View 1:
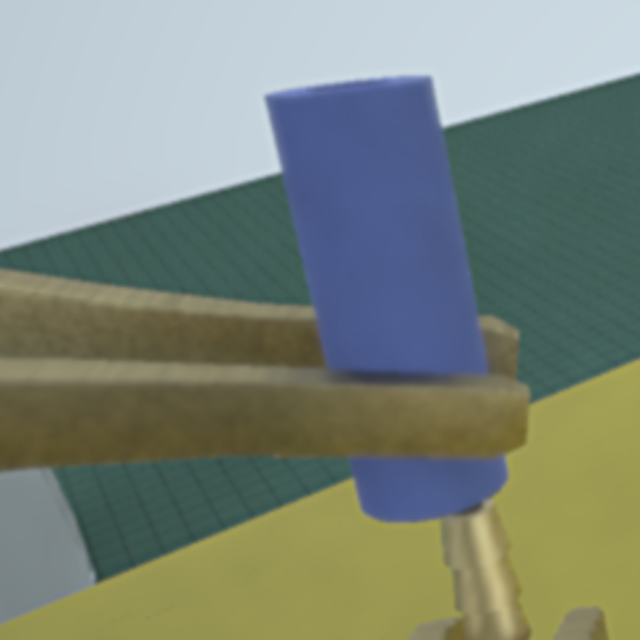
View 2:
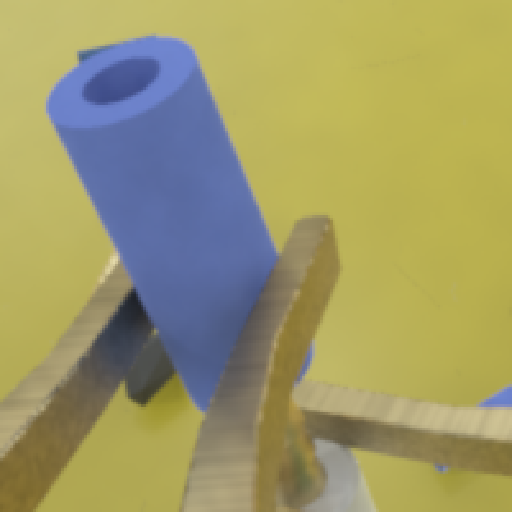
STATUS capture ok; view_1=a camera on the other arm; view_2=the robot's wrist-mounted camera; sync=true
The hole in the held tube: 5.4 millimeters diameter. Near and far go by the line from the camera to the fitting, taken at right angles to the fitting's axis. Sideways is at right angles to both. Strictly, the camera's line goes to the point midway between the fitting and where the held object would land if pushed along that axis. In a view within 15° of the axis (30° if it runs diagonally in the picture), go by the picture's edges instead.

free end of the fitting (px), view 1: (466,508)
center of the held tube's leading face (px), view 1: (436,492)
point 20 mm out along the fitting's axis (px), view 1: (403,250)
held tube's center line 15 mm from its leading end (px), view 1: (394,294)
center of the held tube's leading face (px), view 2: (252,367)
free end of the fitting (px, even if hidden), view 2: (250,370)
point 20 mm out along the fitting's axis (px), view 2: (174,194)
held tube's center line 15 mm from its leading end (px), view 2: (190,231)
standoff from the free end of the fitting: 2 mm
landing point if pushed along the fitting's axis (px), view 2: (260,385)
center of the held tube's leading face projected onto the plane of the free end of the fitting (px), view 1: (443,520)
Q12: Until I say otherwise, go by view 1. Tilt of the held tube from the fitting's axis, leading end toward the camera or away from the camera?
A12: toward
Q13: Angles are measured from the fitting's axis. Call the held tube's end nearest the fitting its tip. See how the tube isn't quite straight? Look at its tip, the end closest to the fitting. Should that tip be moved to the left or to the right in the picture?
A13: Right
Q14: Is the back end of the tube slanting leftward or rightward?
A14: It slants rightward.
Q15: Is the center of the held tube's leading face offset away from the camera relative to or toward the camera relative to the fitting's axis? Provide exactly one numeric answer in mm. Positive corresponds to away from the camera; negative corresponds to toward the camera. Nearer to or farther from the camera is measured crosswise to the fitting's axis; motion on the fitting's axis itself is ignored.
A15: -1
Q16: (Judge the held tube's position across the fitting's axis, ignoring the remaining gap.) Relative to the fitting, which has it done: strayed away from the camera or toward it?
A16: toward
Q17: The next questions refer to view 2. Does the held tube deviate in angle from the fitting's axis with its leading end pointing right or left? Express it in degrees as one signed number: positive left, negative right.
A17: -1
